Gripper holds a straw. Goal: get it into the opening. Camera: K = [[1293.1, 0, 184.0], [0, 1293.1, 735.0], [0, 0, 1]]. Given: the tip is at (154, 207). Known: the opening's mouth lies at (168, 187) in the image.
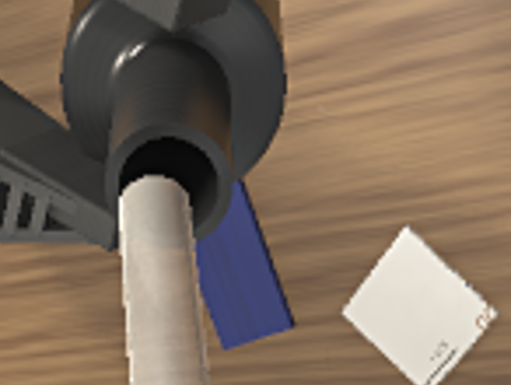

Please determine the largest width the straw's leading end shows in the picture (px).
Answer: 71
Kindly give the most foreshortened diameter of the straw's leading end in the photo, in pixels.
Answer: 62
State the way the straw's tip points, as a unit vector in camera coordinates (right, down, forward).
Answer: [-0.07, -0.85, 0.52]
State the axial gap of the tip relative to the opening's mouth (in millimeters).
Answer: 8
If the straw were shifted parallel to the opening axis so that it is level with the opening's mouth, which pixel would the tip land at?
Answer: (155, 180)
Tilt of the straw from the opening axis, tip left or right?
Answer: left
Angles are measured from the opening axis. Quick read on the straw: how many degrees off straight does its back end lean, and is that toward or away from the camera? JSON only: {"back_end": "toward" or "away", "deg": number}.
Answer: {"back_end": "away", "deg": 10}
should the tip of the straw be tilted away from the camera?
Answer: yes
